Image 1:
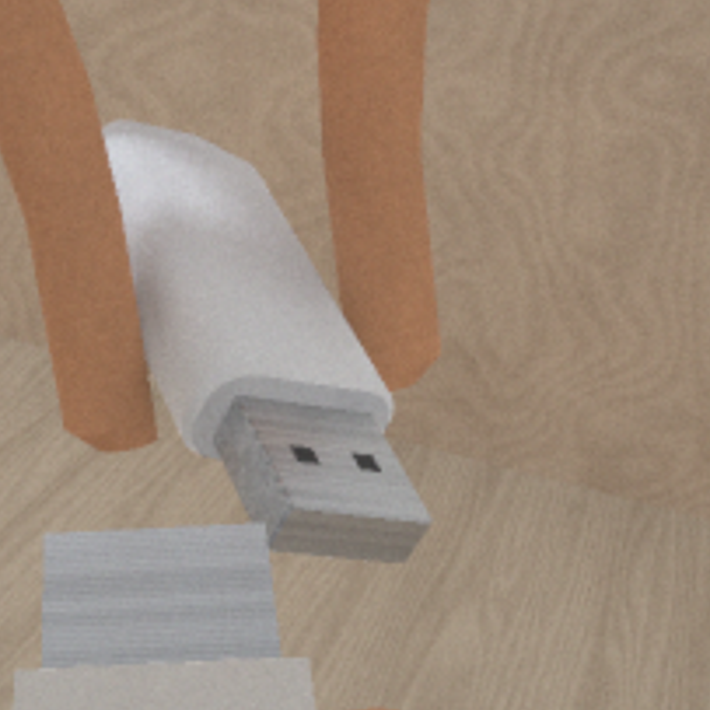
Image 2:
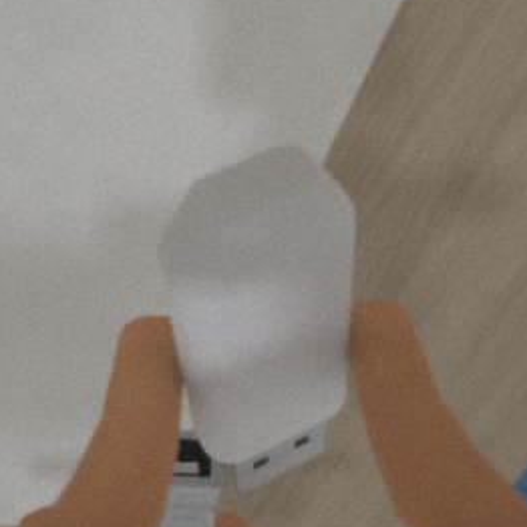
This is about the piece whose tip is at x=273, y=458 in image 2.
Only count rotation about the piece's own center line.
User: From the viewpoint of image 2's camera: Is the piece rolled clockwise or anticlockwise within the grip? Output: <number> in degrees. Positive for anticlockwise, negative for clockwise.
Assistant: +24.8
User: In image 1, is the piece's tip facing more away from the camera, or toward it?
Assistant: Toward
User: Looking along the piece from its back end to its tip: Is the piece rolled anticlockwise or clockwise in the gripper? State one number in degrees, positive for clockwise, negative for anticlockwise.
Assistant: -24.8
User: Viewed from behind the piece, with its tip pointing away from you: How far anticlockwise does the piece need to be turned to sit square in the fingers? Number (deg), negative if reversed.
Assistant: -24.8
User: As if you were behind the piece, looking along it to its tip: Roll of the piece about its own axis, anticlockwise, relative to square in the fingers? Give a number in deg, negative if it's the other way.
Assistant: +24.8
